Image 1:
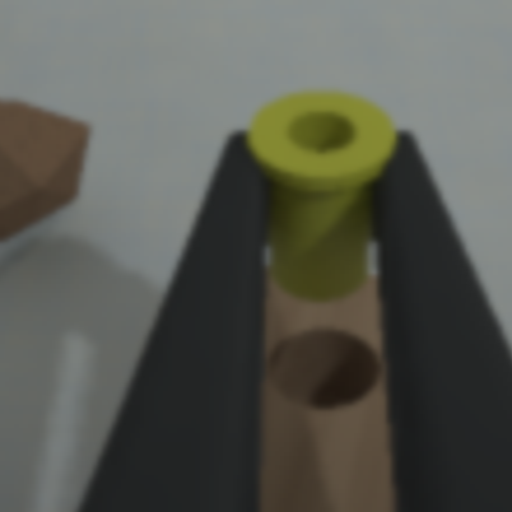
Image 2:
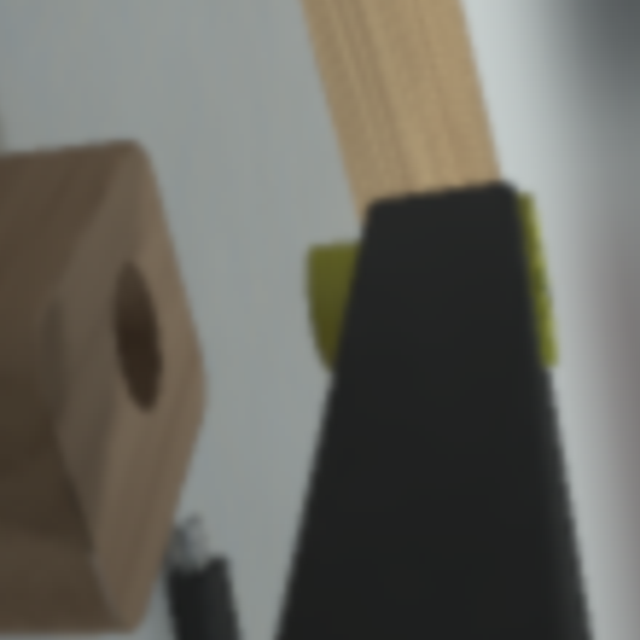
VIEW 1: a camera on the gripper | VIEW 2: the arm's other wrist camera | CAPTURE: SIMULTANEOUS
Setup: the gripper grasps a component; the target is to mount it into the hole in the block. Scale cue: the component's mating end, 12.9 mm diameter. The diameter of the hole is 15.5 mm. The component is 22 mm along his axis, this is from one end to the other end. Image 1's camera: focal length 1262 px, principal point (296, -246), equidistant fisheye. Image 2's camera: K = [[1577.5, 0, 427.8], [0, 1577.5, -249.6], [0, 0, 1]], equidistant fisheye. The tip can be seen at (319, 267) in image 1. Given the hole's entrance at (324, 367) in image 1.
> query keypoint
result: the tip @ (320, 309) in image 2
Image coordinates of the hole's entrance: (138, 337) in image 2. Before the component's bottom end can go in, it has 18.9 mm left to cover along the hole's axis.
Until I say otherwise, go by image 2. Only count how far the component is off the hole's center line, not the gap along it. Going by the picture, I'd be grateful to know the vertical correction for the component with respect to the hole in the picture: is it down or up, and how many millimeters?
Down, 0.9 mm
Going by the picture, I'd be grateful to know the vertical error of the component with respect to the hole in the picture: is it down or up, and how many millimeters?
Up, 0.9 mm
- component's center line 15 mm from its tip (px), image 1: (320, 178)
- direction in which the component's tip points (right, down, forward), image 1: [0.00, 0.94, 0.34]
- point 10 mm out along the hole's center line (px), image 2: (234, 327)
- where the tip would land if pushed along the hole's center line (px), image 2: (137, 328)
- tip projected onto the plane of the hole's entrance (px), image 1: (318, 365)
